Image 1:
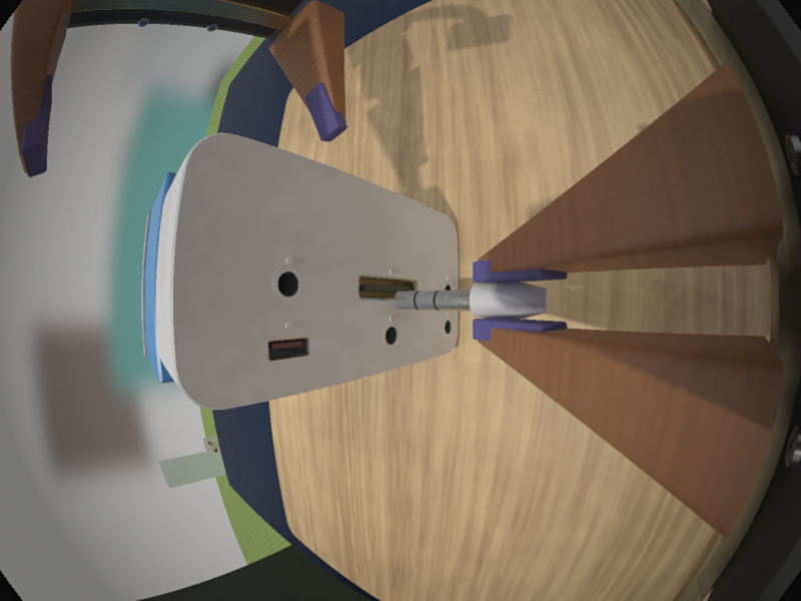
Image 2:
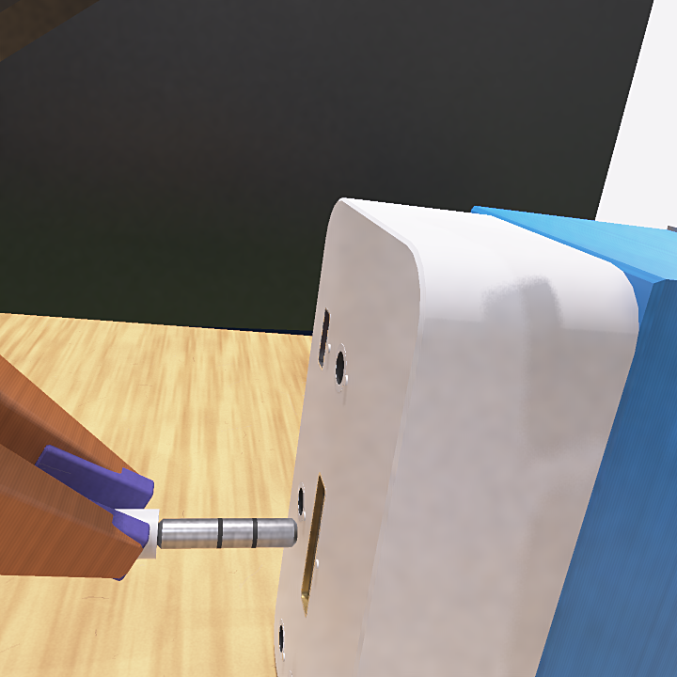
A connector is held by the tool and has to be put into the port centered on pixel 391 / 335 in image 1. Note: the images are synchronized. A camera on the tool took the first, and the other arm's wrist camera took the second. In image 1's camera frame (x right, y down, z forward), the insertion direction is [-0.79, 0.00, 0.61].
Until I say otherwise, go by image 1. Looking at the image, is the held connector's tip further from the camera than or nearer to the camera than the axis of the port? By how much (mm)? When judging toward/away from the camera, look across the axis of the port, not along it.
Nearer, 1.4 mm

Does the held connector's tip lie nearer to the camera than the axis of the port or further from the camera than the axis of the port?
Nearer

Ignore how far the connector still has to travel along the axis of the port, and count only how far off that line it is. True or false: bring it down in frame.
True

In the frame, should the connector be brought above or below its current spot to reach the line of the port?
Below
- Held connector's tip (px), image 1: [397, 300]
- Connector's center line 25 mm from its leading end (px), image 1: [461, 300]
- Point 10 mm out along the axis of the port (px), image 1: [413, 337]
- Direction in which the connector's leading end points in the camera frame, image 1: [-0.79, 0.00, 0.61]
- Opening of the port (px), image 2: [300, 501]
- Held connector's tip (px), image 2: [295, 532]
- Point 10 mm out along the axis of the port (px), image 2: [260, 501]
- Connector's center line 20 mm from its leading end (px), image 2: [205, 533]
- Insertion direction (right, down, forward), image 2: [0.97, 0.06, 0.24]
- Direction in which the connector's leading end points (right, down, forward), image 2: [0.97, 0.06, 0.24]
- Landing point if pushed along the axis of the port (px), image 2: [309, 532]
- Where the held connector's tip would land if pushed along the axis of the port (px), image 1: [390, 300]

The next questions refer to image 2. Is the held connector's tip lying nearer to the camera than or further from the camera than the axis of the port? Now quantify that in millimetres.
Nearer, 10.7 mm

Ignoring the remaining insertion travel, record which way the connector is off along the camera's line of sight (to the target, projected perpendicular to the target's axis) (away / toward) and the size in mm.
Toward, 10.7 mm
